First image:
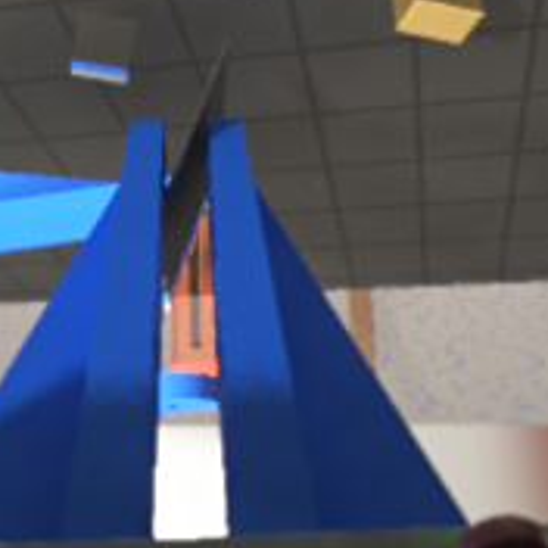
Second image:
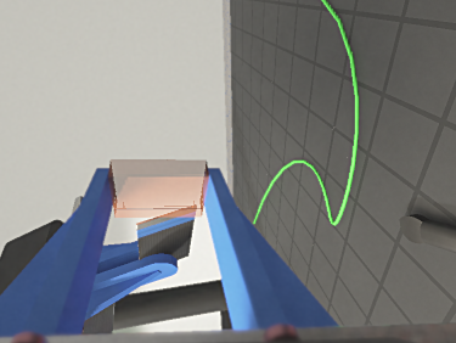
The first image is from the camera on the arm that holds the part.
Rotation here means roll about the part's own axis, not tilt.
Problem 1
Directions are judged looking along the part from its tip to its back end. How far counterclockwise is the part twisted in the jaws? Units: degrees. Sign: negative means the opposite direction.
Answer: 20
